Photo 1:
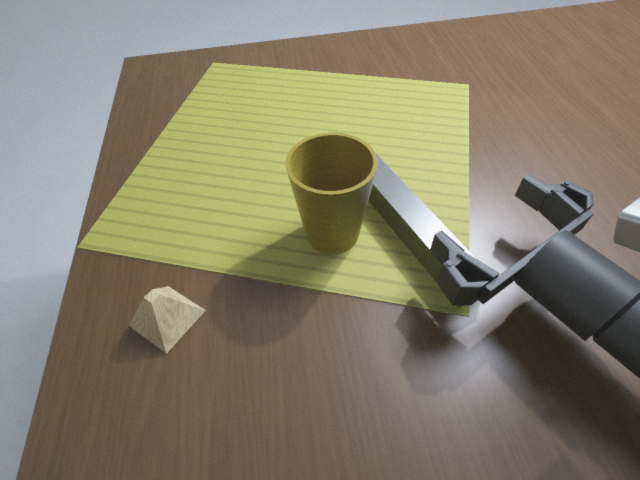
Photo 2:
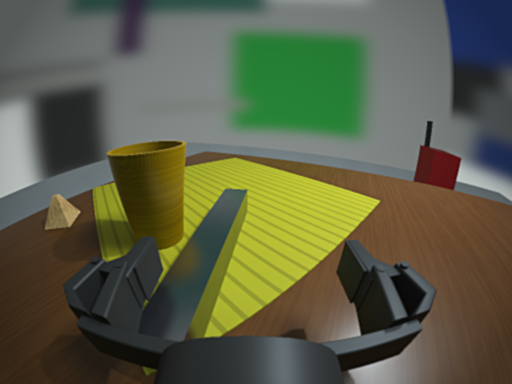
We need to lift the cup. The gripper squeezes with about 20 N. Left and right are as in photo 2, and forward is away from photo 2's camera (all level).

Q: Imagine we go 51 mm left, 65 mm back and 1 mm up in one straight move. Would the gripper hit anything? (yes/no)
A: no
